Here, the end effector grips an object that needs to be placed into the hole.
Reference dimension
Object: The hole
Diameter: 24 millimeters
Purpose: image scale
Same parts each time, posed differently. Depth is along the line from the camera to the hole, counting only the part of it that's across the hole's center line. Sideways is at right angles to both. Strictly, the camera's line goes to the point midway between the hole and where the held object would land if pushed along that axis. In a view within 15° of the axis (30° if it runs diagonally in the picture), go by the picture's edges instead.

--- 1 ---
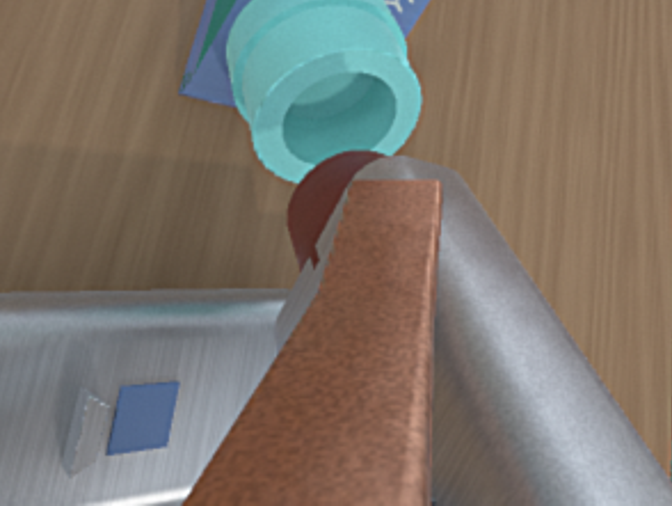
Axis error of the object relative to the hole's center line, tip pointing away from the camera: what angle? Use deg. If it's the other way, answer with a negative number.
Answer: 8.4

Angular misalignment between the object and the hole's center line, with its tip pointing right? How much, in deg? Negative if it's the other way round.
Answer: -3.2

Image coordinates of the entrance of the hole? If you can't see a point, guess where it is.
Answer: [341, 120]

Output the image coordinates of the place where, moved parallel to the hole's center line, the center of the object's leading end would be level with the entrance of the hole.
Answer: [318, 114]

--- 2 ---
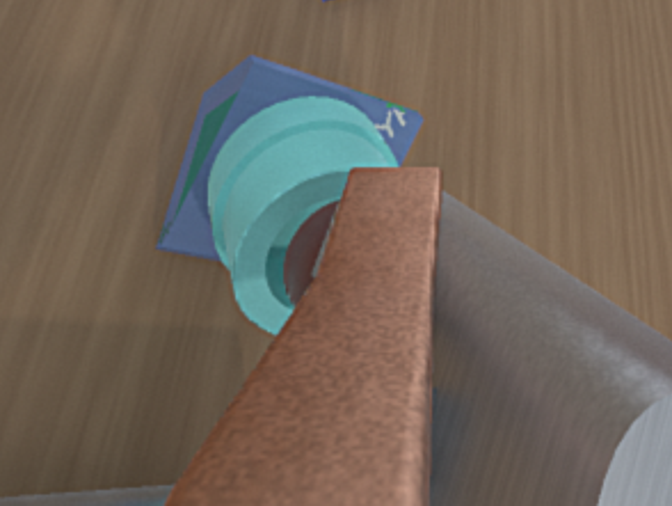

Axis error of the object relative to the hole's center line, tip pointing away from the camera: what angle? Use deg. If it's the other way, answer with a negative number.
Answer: 13.0

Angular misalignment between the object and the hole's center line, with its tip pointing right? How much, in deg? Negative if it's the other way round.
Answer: -7.0

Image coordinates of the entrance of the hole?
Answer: [330, 255]

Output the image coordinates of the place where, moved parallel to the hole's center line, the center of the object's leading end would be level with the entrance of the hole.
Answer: [332, 231]

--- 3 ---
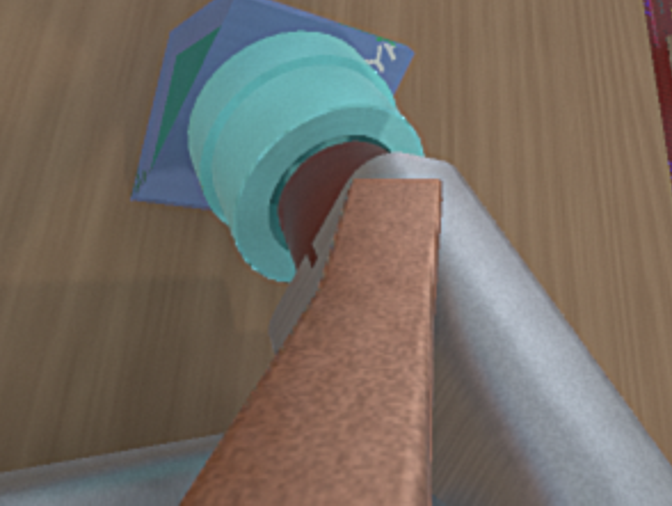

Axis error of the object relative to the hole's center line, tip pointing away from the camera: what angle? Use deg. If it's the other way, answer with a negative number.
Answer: -2.3

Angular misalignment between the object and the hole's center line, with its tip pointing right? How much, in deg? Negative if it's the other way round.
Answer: 4.7

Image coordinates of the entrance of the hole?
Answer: [336, 196]

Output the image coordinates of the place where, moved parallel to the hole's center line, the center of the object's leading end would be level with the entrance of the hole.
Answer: [334, 185]

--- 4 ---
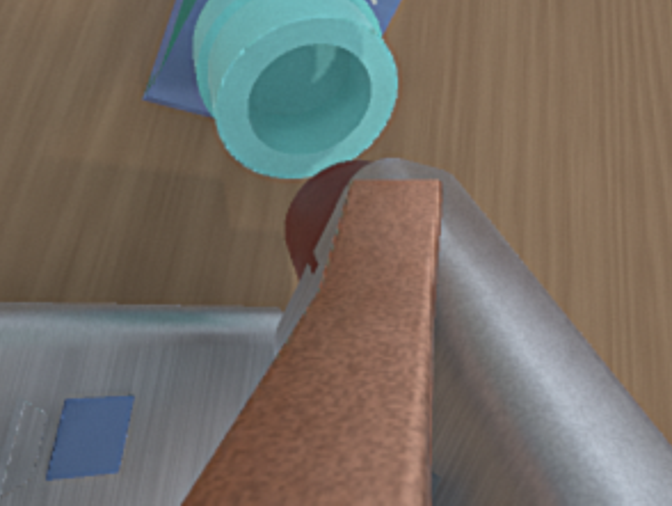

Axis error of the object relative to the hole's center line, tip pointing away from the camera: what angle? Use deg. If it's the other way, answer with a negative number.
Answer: 3.6

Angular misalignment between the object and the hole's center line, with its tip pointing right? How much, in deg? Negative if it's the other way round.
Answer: -2.5

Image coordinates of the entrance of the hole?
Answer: [311, 100]

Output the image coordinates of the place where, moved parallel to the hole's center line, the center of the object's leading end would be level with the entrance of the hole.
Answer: [318, 150]
